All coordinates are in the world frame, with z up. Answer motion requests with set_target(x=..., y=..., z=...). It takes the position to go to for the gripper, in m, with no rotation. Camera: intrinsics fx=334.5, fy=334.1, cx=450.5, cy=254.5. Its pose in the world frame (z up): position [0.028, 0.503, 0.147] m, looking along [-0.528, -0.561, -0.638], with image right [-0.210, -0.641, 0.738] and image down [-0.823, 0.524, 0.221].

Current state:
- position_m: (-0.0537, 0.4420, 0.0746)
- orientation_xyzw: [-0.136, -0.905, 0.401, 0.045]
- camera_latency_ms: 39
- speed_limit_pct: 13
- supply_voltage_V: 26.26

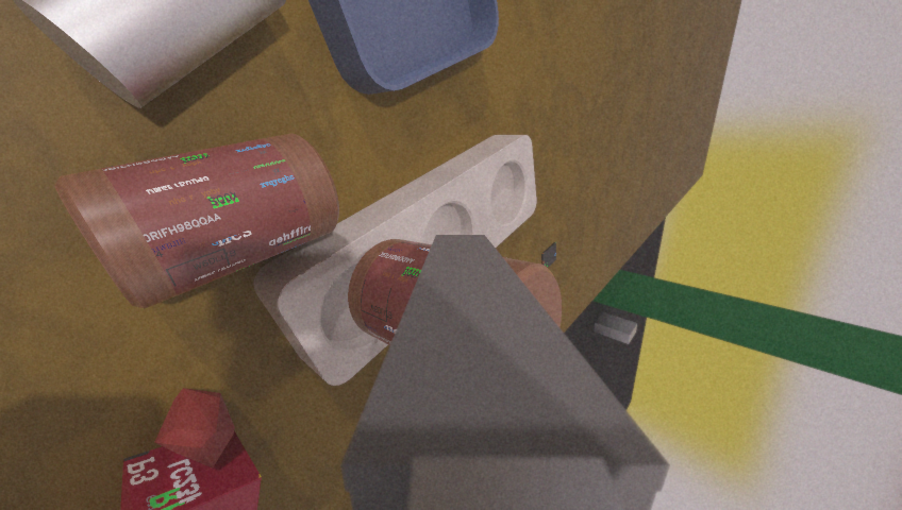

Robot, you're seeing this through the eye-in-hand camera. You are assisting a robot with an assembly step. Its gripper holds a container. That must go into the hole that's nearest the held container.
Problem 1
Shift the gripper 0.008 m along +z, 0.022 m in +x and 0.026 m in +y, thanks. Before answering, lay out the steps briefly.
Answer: Now at (-0.0537, 0.4420, 0.0746)
Move by (0.0220, 0.0260, 0.0080)
x: -0.0537 + 0.0220 = -0.0317
y: 0.4420 + 0.0260 = 0.4680
z: 0.0746 + 0.0080 = 0.0826
=> set_target(x=-0.0317, y=0.4680, z=0.0826)

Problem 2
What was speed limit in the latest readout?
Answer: 13%
